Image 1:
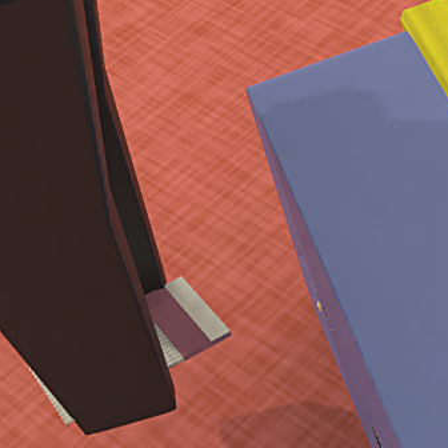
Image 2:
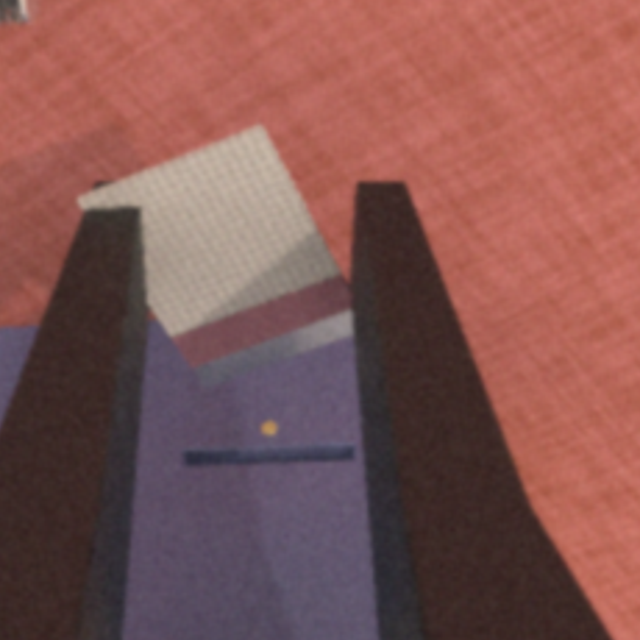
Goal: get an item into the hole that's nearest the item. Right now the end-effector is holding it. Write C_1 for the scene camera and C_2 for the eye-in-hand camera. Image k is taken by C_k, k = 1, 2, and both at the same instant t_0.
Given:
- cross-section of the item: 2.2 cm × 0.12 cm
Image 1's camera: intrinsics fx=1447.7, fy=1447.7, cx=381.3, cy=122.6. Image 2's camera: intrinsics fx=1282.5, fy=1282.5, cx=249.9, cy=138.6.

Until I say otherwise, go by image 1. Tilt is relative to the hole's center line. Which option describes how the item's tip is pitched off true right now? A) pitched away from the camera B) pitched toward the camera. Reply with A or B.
A
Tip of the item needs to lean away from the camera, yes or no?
No
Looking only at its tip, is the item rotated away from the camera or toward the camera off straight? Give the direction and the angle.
Away from the camera, 13°
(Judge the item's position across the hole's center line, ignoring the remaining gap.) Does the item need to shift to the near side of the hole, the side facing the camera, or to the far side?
near
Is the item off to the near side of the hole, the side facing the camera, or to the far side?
far
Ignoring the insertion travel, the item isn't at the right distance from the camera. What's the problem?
It's too far from the camera.
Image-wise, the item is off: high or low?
High
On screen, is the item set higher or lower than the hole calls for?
higher
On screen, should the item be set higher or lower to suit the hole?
lower
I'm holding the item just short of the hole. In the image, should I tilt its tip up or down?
Down
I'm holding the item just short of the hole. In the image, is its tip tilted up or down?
Up
